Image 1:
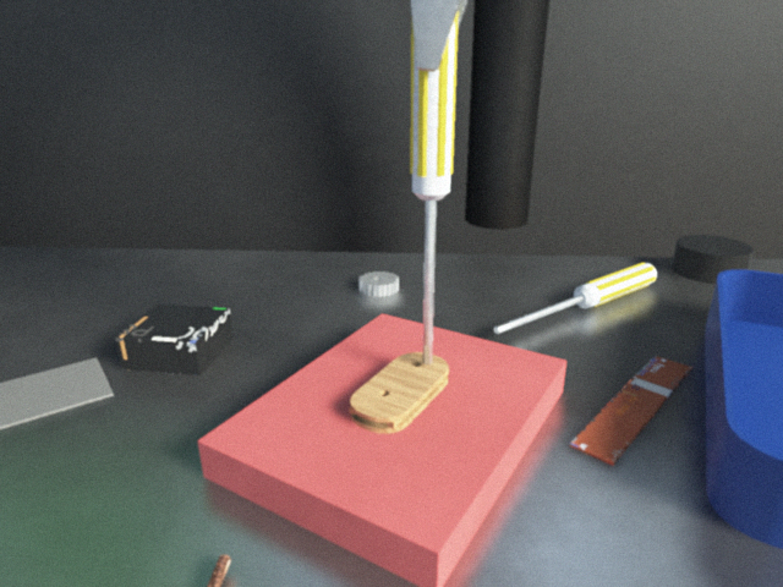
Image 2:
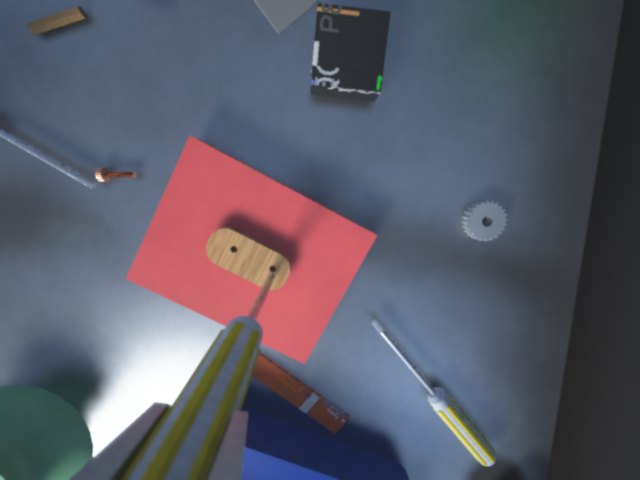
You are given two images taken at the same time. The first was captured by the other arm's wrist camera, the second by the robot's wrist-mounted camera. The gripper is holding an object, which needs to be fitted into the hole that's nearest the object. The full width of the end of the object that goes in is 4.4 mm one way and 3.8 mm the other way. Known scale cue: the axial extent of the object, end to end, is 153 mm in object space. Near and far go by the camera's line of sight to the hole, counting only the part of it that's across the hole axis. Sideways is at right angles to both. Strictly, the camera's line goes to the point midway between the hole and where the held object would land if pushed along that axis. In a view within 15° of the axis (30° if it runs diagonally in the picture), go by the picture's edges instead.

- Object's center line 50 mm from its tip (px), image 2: [257, 305]
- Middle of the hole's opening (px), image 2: [272, 268]
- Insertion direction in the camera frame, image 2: [-0.02, -0.17, 0.99]
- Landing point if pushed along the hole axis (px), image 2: [272, 276]
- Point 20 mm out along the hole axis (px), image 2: [267, 277]
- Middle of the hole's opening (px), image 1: [416, 364]
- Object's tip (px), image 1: [427, 362]
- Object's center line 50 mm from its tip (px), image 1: [429, 258]
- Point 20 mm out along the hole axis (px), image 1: [417, 324]
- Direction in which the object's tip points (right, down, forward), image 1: [0.01, 0.92, 0.40]
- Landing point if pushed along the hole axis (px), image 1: [427, 365]

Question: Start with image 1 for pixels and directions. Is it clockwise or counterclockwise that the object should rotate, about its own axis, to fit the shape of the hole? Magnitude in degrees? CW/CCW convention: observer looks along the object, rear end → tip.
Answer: Can't tell exactly from this view: probably between 34° clockwise and 1° counterclockwise. A closer look or another angle would help.
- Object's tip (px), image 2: [272, 276]

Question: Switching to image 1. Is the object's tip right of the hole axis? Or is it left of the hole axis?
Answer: Right

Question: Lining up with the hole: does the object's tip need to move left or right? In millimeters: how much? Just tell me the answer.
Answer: Left, 5 mm
